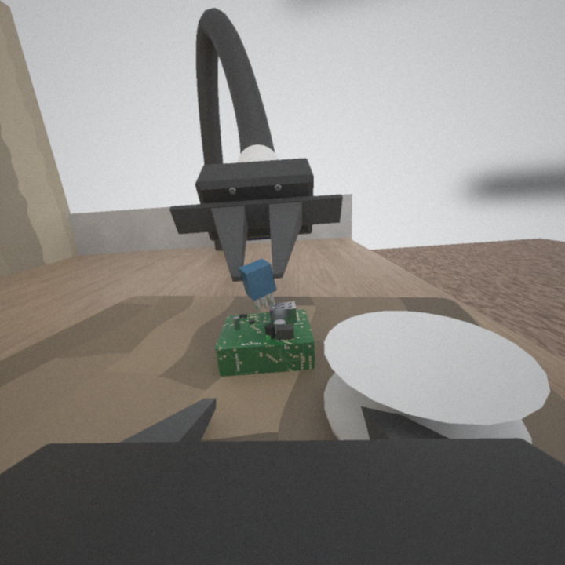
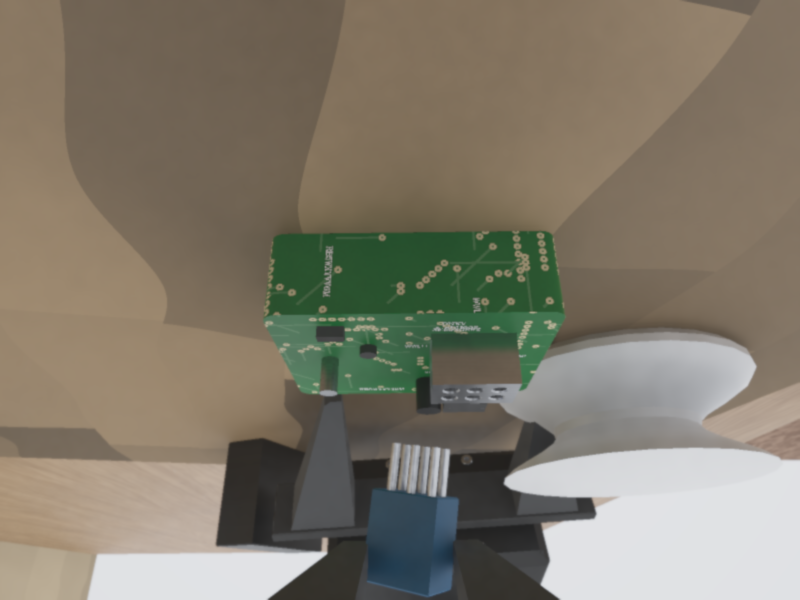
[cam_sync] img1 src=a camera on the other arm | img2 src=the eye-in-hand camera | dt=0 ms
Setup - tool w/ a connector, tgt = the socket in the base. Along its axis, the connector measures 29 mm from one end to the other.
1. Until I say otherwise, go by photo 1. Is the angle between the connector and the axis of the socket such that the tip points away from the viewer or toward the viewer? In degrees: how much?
away, 12°
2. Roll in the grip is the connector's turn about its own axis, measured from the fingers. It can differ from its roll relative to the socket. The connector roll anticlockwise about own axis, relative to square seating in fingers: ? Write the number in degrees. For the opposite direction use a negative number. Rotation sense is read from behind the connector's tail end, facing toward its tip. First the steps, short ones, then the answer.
Across its tip, its midline runs from [257, 309] to [272, 302]
Square in the fingers, that would run from [256, 307] to [273, 304]
So it's rolled about 28° anticlockwise
Final answer: 28
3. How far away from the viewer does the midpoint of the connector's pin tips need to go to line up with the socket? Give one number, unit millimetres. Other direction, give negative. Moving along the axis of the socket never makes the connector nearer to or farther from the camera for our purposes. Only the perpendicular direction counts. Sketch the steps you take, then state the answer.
Photo 1: tip at [265, 306], socket at [282, 305]
Photo 2: tip at [421, 446], socket at [474, 394]
Let g be the gap along the axis, d the offset away from photo 1's camera, and s the offset to the right in photo 1
s ≈ -11.7 mm
In photo 1 it looks 0.5 mm out along the axis: 0.93 g + 0.38 d + 0.01 s = 0.5
In photo 2 it looks 11.2 mm out along the axis: 0.95 g - 0.3 d + 0.03 s = 11.2
Solving: g = 7.1 mm, d = -15.9 mm
Final answer: 15.9
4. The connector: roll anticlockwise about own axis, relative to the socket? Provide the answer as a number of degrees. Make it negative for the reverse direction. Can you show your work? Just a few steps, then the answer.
Across its tip, its midline runs from [257, 309] to [272, 302]
Matched to the socket, that would run from [256, 307] to [273, 304]
So it's rolled about 27° anticlockwise
Final answer: 27
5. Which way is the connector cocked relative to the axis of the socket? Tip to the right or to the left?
right
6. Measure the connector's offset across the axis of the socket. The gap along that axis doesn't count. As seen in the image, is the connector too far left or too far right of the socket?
Too far left
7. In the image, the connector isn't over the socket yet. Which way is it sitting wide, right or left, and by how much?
Left, 11.7 mm
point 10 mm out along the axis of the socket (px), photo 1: [281, 292]
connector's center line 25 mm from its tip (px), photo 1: [256, 272]
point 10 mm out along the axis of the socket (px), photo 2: [477, 441]
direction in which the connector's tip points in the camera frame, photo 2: [0.11, -0.95, 0.27]
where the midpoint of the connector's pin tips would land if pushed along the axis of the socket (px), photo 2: [420, 415]
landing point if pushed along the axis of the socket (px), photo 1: [266, 316]
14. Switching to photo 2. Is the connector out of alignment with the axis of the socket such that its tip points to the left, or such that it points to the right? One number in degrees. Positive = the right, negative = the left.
8
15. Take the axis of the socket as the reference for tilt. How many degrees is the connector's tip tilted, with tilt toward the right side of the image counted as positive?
8°
